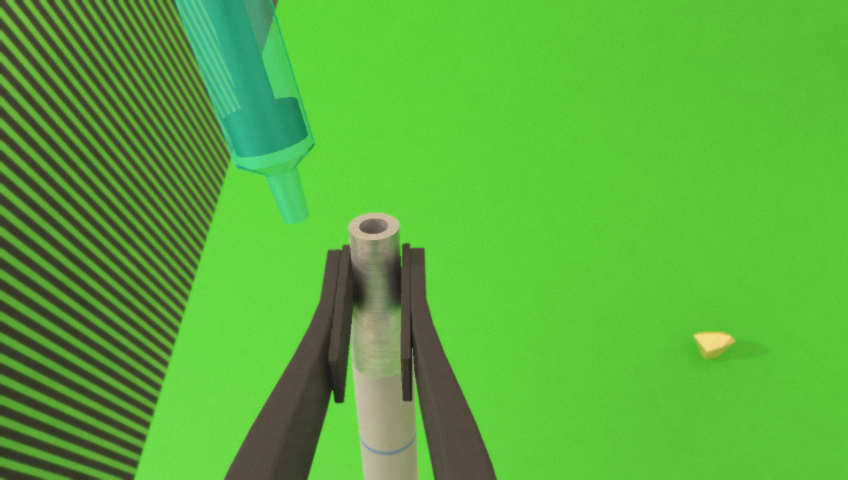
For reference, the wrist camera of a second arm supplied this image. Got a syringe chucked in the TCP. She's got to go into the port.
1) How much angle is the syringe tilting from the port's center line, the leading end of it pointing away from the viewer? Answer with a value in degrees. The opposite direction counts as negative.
-10

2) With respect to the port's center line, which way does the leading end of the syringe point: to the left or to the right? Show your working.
Leading end at (297, 218)
30 mm back along its center line: (240, 49)
If it were straight, that would be at (273, 51)
The difference has a component of 34.9 px to the left
At about 6.54 px/mm, that's 34.9 / 6.54 = 5.3 mm
Its back end leans asin(5.3 / 30) = 10° that way, so its leading end points to the right
So: right

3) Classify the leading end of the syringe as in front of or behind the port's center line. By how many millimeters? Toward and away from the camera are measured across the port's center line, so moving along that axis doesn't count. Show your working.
Leading end at (297, 218), port at (373, 226)
Gap along the axis ≈ 13.4 mm
Pushed straight in, it lands at (305, 278)
Its miss has a component of 45.2 px toward the viewer
Scale that way ≈ 2.8 px/mm
Offset = 45.2 / 2.8 = 16.1 mm
So: in front, 16.1 mm

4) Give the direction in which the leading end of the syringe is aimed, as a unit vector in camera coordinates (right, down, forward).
[0.22, 0.88, 0.42]

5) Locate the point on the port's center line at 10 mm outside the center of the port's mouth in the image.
(371, 184)
